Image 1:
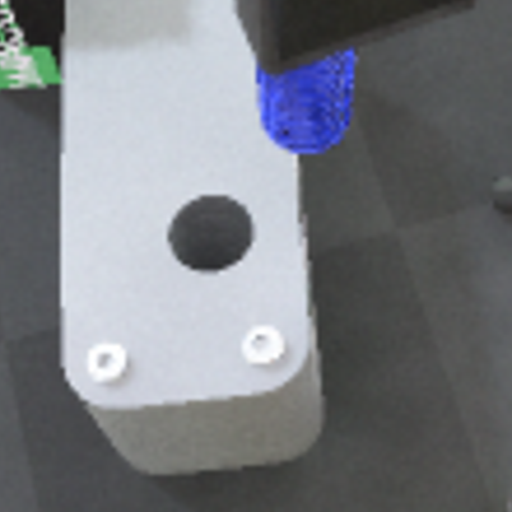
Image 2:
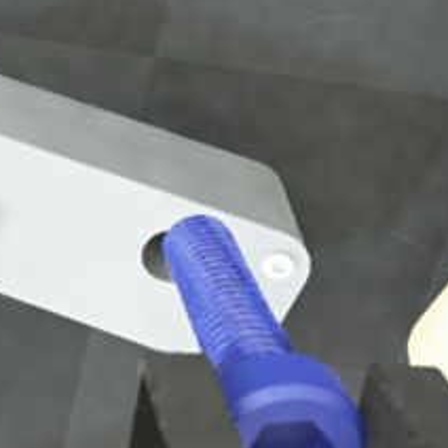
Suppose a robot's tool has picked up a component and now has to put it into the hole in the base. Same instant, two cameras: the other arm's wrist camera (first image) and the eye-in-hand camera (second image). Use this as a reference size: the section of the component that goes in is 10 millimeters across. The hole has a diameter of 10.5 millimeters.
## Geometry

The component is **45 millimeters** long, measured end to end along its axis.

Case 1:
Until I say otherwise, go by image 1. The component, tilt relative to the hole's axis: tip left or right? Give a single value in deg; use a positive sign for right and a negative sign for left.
-2

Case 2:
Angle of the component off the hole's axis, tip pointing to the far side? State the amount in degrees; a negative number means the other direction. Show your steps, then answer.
If it were straight, the component would be seen about 32° from end-on
It's seen about 26° from end-on
Its tail end leans 32 - 26 = 6° to the near side, so its tip points to the far side
Final answer: 6

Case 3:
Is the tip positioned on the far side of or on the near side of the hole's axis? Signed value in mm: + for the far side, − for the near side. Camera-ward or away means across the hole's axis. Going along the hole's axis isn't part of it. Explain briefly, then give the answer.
Image 1: tip at (305, 115), hole at (211, 233)
Image 2: tip at (197, 243), hole at (173, 256)
Let g be the gap along the axis, d the offset away from image 1's camera, and s the offset to the right in image 1
s ≈ 13.3 mm
In image 1 it looks 9.3 mm out along the axis: 0.47 g + 0.88 d - 0.08 s = 9.3
In image 2 it looks -1.7 mm out along the axis: 0.5 g - 0.33 d - 0.8 s = -1.7
Solving: g = 19.0 mm, d = 1.6 mm
Final answer: 1.6
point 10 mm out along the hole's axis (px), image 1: (199, 193)
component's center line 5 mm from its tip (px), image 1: (305, 94)
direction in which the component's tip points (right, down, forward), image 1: [-0.06, 0.32, 0.95]
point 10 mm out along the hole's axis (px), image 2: (176, 287)
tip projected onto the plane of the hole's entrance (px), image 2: (187, 186)
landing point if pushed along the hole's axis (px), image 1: (315, 198)
